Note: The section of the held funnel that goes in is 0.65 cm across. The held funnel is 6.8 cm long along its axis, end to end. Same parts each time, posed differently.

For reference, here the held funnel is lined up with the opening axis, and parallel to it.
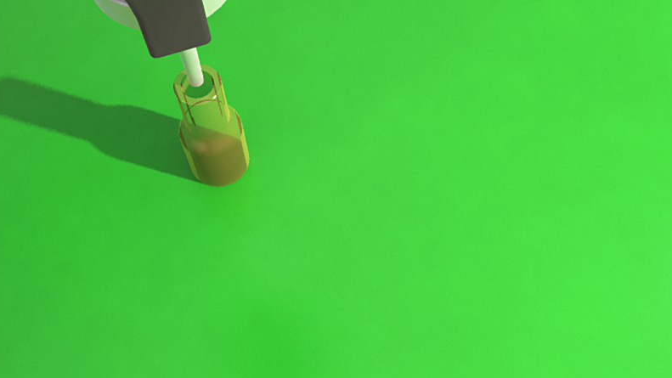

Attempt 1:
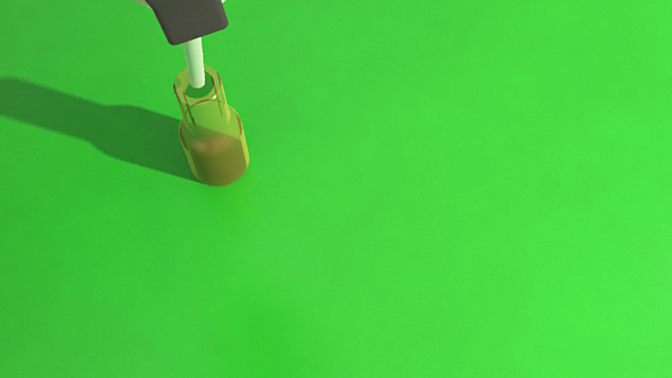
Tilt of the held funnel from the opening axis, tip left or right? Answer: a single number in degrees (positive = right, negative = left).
-6

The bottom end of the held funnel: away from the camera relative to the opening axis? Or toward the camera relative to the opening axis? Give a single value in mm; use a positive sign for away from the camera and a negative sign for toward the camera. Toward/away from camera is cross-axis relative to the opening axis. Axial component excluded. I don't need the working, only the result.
-3.2
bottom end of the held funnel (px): (197, 82)
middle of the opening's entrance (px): (197, 84)
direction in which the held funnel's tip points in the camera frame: [-0.06, 0.48, 0.88]

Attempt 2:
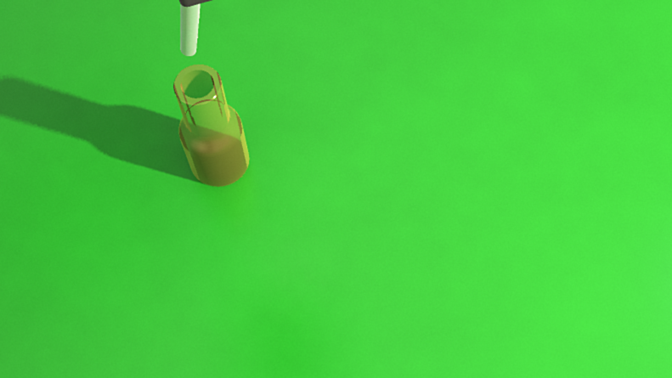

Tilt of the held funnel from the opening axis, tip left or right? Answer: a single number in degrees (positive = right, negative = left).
-11

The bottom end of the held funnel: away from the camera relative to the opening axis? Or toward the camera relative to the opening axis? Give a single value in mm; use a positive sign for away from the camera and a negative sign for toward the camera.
1.9
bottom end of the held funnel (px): (188, 50)
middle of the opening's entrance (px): (197, 84)
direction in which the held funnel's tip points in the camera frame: [-0.18, 0.44, 0.88]

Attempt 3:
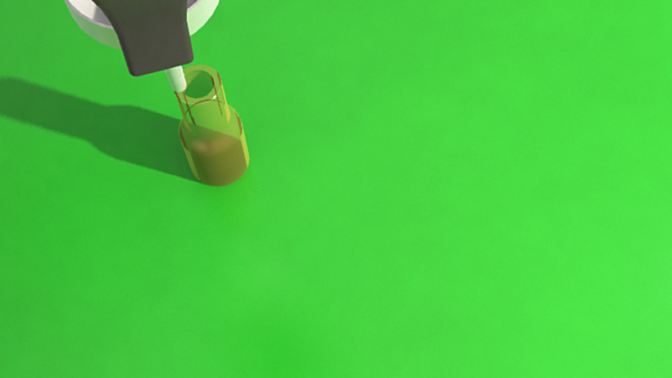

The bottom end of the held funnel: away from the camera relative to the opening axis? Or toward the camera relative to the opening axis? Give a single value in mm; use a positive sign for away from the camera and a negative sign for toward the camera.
-3.5
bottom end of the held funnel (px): (178, 85)
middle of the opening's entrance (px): (197, 84)
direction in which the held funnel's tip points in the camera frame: [-0.01, 0.33, 0.95]

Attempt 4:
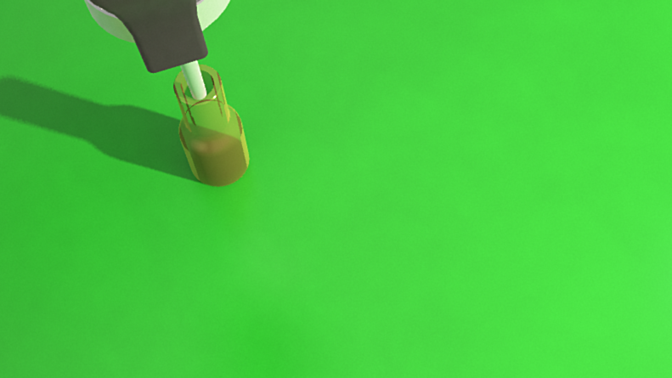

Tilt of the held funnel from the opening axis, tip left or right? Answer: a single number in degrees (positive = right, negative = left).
2

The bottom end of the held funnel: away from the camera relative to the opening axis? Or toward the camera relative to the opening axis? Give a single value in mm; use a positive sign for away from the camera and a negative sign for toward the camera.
-4.9
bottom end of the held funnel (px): (199, 93)
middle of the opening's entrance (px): (197, 84)
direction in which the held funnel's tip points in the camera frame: [0.04, 0.40, 0.91]

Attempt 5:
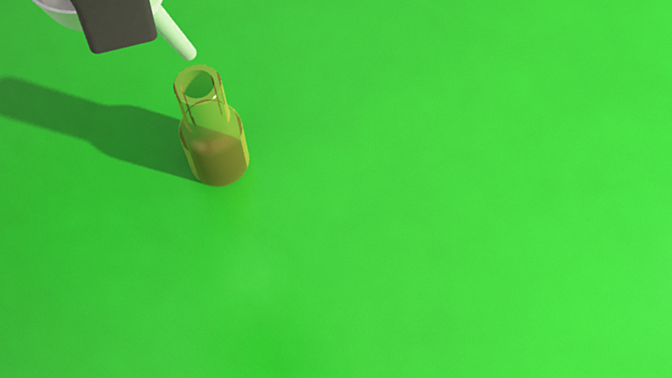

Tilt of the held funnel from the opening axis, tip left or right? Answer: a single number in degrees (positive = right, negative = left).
14

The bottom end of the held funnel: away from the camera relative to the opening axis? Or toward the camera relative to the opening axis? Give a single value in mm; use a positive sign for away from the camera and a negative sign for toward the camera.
0.6
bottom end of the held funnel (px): (189, 53)
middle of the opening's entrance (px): (197, 84)
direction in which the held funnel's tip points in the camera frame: [0.22, 0.24, 0.95]

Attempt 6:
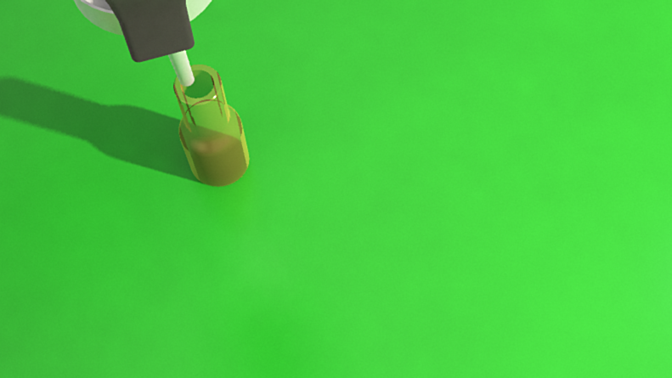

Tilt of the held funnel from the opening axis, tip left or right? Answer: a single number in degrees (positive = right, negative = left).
2

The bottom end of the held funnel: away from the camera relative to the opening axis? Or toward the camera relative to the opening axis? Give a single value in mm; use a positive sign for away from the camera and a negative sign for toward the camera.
-0.1
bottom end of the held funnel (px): (186, 79)
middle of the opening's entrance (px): (197, 84)
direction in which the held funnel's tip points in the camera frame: [0.03, 0.36, 0.93]

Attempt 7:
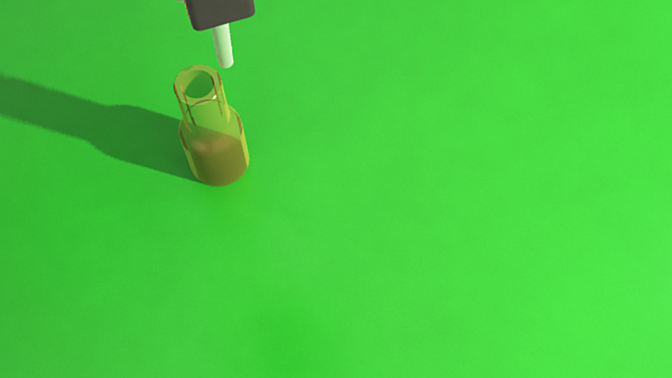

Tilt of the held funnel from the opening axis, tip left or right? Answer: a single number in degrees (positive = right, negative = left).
-2
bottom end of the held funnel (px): (225, 61)
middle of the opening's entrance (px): (197, 84)
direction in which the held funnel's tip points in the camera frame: [-0.02, 0.40, 0.92]
